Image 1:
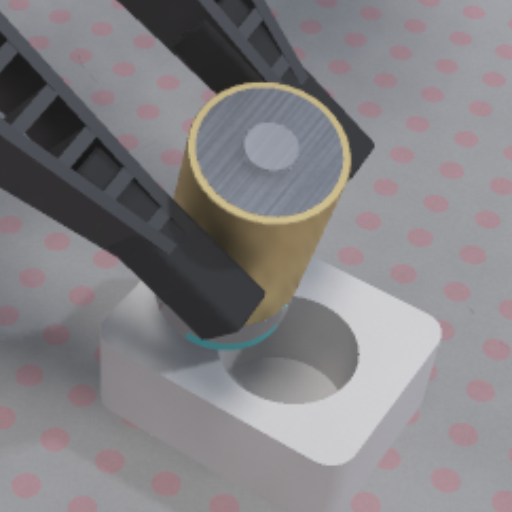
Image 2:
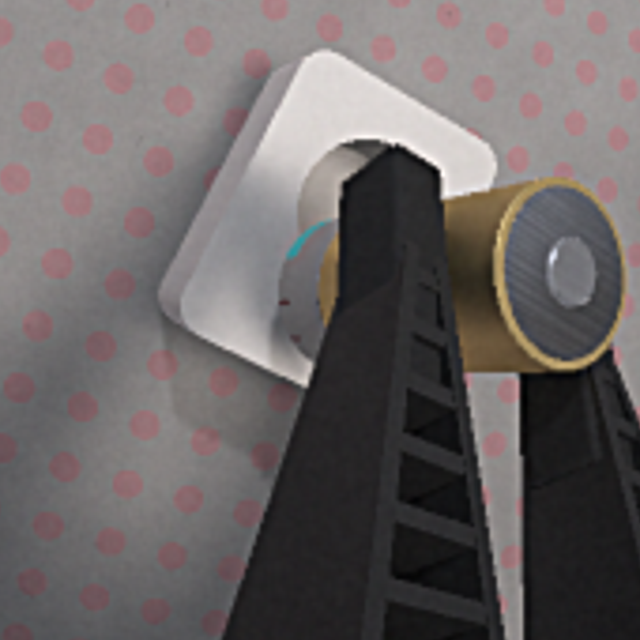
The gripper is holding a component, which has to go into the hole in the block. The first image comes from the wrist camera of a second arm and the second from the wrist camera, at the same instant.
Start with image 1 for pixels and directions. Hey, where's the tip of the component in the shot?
[221, 288]

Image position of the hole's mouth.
[288, 348]

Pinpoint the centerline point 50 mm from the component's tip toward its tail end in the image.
[269, 150]

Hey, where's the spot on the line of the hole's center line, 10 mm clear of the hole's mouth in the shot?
[294, 313]

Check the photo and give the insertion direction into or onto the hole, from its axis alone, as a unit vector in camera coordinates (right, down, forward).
[0.00, 0.62, 0.78]

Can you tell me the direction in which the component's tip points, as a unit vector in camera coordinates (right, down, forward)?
[-0.07, 0.38, 0.92]

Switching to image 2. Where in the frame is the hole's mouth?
[369, 213]

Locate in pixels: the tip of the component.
[342, 295]

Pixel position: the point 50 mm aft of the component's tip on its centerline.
[567, 272]

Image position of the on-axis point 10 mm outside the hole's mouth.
[391, 213]

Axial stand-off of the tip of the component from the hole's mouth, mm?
6.4 mm

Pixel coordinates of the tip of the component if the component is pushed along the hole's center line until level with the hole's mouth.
[329, 292]

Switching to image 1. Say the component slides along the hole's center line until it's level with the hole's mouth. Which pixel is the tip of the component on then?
[219, 310]

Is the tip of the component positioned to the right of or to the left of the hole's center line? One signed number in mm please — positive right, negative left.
-14.0

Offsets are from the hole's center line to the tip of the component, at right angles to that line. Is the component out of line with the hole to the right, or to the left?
left

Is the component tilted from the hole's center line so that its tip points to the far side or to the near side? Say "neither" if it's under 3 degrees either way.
Far side

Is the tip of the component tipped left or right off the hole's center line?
Left

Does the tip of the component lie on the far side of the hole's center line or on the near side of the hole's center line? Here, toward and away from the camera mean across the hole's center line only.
Far side

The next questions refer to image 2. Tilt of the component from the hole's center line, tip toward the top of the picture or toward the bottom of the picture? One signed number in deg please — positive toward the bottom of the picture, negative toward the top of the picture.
+8
